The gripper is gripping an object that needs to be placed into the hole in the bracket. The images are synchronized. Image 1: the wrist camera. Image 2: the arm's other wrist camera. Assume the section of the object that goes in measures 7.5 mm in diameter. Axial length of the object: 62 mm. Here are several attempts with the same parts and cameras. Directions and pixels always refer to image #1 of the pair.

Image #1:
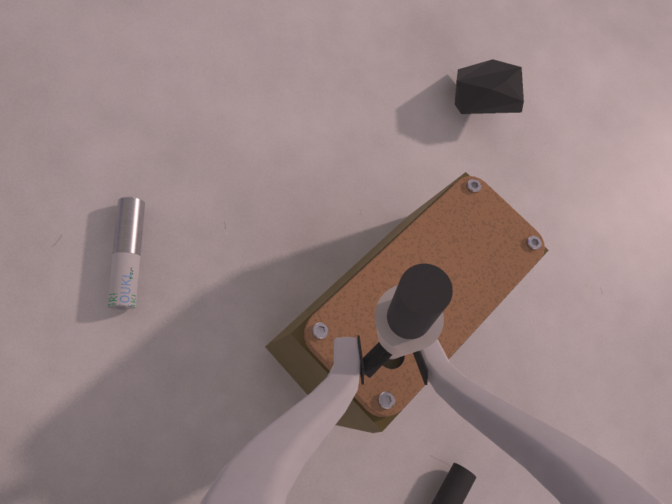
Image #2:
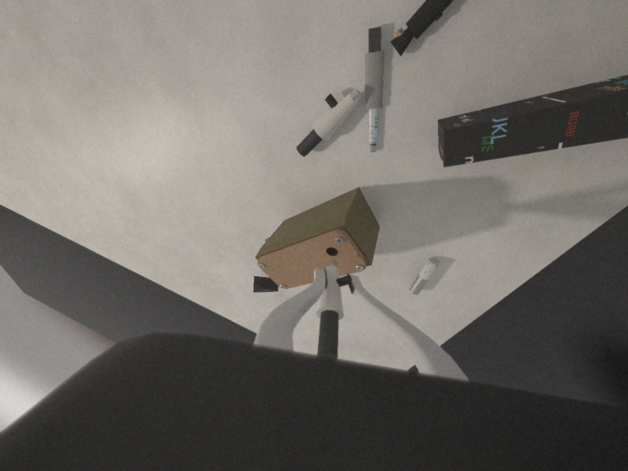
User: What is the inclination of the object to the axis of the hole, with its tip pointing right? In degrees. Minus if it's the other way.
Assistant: 8.5
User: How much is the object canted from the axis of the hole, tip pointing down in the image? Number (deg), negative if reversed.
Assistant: 0.0
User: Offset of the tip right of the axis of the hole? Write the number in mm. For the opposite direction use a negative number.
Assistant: -2.5
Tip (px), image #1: (391, 347)
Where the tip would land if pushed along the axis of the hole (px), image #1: (383, 352)

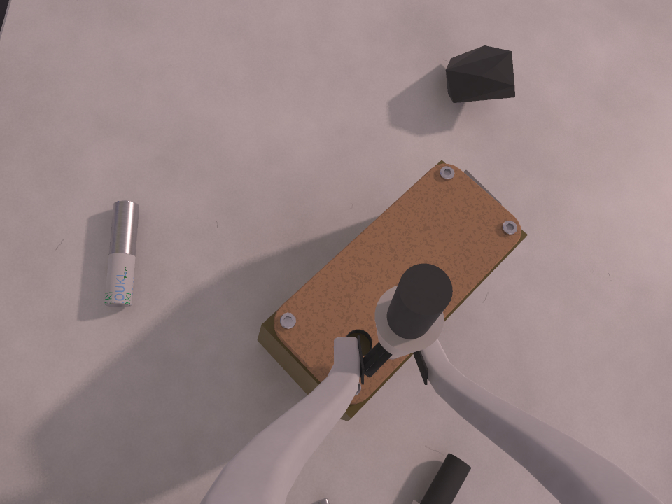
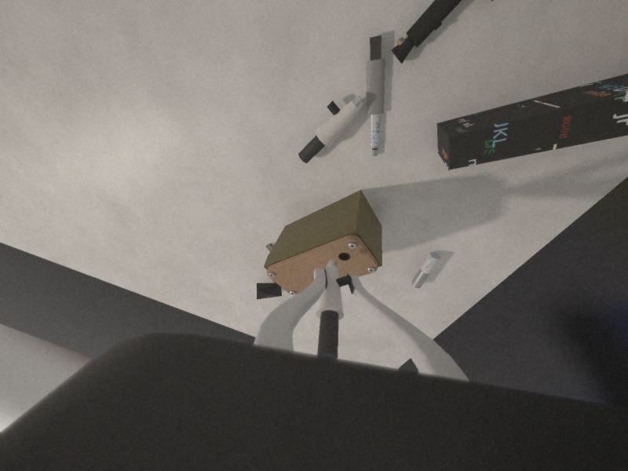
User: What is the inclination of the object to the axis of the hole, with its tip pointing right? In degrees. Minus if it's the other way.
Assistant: 2.5
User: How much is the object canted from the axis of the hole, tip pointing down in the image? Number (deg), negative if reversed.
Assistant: -0.1
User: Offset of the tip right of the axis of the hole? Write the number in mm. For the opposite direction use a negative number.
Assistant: 8.8
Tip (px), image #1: (391, 347)
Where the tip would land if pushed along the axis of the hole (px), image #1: (386, 354)

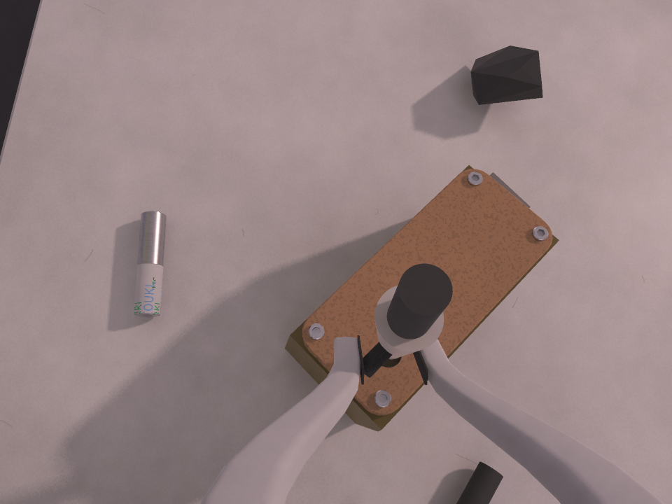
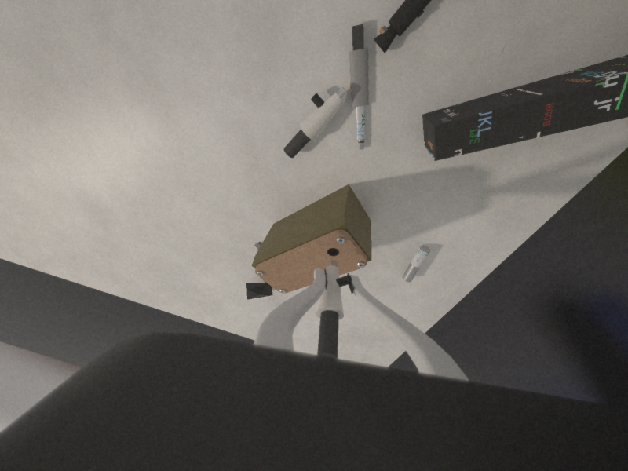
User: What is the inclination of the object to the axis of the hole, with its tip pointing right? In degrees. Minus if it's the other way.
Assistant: 0.0
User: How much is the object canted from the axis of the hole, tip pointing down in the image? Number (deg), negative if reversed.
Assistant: 0.0
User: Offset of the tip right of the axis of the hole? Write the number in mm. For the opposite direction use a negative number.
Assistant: 0.0
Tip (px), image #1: (391, 347)
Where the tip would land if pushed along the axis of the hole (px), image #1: (387, 353)

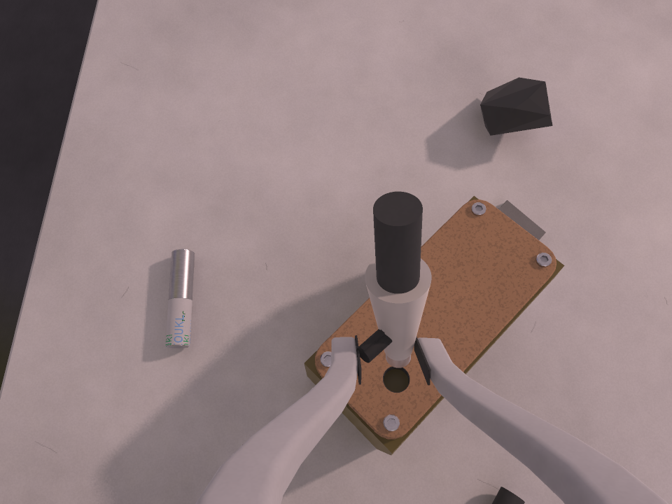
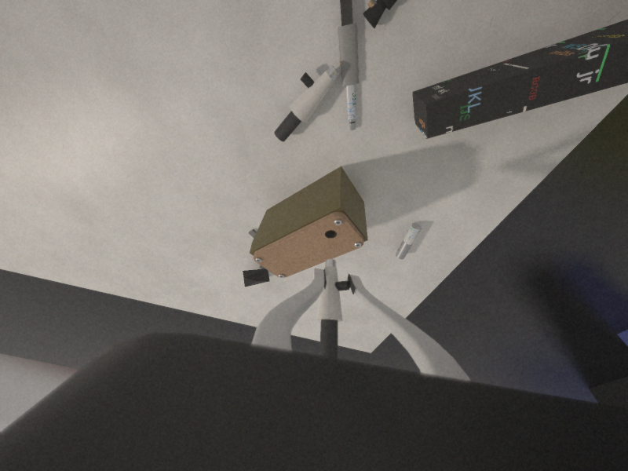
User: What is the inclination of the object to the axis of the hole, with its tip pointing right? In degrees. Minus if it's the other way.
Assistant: 0.9
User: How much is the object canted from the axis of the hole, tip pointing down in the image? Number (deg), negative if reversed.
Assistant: 18.2
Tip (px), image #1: (398, 357)
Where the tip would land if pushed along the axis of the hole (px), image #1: (396, 372)
